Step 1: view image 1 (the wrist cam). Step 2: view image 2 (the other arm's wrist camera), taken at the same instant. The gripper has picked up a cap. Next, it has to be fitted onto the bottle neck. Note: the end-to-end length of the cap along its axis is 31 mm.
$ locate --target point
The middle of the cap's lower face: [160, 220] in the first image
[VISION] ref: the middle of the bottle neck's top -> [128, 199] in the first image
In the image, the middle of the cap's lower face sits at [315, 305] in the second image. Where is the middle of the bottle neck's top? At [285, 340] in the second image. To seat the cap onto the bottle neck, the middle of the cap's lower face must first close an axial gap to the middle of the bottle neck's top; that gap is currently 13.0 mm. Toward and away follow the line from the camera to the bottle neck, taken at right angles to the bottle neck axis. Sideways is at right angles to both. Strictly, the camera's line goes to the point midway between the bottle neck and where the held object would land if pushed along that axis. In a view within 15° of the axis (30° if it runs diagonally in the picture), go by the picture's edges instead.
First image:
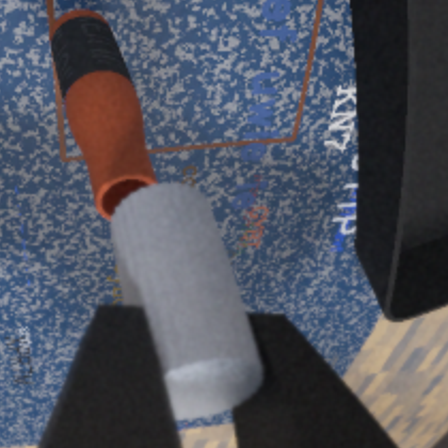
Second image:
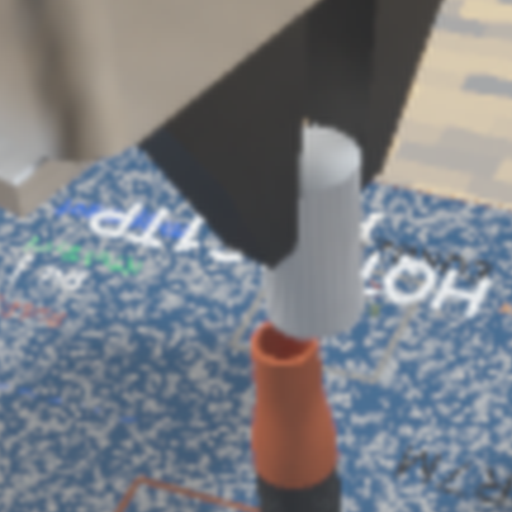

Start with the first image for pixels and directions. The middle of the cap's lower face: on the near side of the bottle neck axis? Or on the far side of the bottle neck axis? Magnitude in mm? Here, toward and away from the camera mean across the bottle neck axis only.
Near side, 7 mm

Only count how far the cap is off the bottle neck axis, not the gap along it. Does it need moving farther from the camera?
Yes.
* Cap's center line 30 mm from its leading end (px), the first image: [201, 386]
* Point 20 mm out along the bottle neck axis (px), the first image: [149, 286]
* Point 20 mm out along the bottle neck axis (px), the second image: [277, 254]
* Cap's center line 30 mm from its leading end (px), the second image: [306, 163]
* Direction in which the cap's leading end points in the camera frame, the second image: [0.07, 0.65, 0.75]
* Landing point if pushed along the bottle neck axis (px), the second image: [319, 360]
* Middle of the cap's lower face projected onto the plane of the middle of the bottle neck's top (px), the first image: [144, 167]

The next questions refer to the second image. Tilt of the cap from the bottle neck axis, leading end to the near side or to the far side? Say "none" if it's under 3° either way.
none
